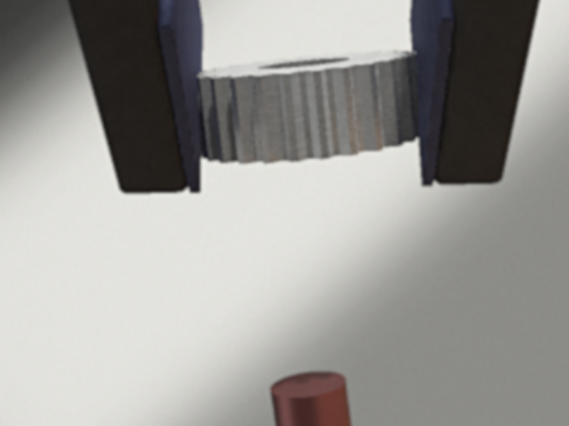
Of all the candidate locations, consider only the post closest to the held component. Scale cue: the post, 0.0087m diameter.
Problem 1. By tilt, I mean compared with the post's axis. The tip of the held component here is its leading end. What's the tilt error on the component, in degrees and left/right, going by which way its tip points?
2° left

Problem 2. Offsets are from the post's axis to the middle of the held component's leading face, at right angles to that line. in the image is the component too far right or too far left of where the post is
too far right

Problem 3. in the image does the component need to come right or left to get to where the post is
left

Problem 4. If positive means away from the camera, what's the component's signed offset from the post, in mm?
+1.3 mm

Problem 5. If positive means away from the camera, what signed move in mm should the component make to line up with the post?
-1.3 mm

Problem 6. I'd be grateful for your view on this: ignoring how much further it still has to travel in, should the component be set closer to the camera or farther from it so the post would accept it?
closer

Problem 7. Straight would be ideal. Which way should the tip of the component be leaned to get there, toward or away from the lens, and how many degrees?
Away from the lens, 2°

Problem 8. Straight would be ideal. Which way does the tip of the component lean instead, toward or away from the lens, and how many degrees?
Toward the lens, 2°

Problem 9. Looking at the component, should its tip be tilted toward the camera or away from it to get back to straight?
away
